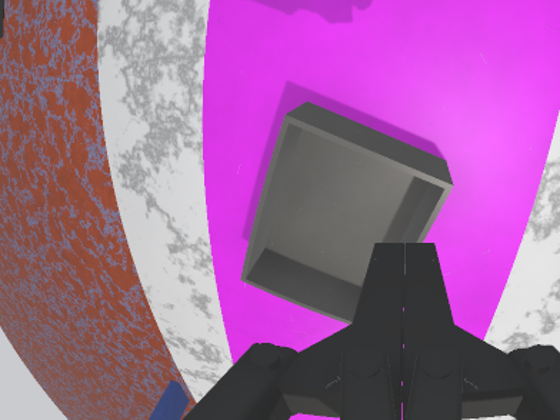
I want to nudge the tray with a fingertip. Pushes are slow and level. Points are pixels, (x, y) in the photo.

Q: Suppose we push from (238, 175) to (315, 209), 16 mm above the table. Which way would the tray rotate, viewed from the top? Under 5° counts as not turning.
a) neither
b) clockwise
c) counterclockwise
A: a
